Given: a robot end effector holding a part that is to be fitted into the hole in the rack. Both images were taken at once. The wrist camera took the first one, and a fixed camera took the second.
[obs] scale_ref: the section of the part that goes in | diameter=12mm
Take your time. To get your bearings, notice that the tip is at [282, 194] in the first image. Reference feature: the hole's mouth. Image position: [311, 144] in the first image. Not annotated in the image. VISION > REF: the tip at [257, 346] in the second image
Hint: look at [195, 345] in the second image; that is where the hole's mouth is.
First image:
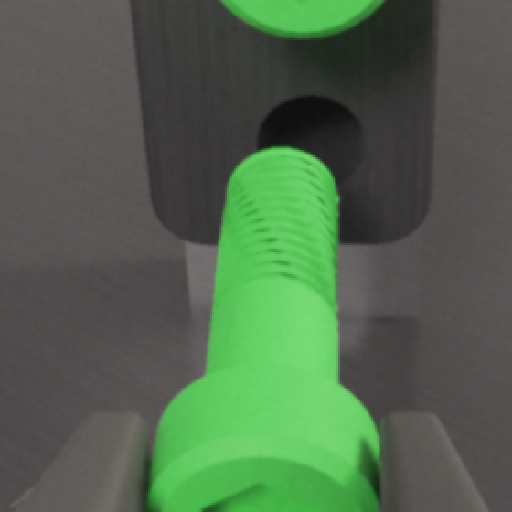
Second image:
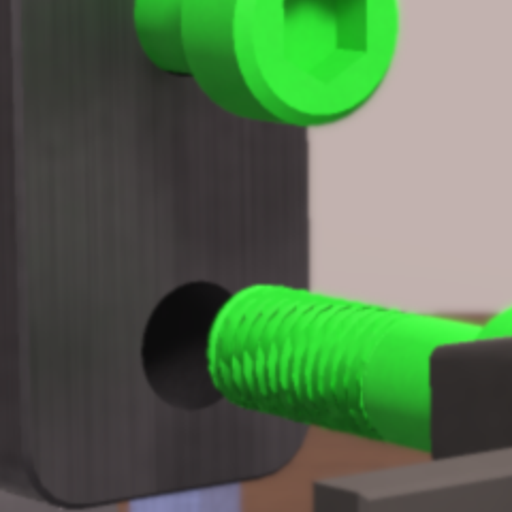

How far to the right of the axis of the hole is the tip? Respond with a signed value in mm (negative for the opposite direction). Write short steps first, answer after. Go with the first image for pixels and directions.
Tip at [282, 194], hole at [311, 144]
Gap along the axis ≈ 14.4 mm
Pushed straight in, it lands at [286, 128]
Its miss has a component of 25.9 px to the left
Scale that way ≈ 8.73 px/mm
Offset = 25.9 / 8.73 = 3.0 mm
Answer: -3.0

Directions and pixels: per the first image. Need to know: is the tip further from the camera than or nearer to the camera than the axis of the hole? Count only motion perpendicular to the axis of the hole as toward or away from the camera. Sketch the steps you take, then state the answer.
The first image: tip at [282, 194], hole at [311, 144]
The second image: tip at [257, 346], hole at [195, 345]
Let g be the gap along the axis, d the offset away from the first image's camera, and s the offset to the right in the first image
s ≈ -3.0 mm
In the first image it looks 5.4 mm out along the axis: 0.49 g + 0.87 d + 0.02 s = 5.4
In the second image it looks -1.2 mm across the axis (down is positive): 0.97 d - 0.23 s = -1.2
Solving: g = 14.6 mm, d = -1.9 mm
Answer: nearer
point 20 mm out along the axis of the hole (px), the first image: [308, 240]
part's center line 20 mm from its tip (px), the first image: [275, 305]
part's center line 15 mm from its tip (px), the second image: [354, 368]
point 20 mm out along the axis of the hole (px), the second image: [318, 373]
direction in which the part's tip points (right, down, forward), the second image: [-0.65, -0.09, 0.75]
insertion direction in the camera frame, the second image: [-0.65, -0.09, 0.75]
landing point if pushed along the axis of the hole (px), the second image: [170, 327]
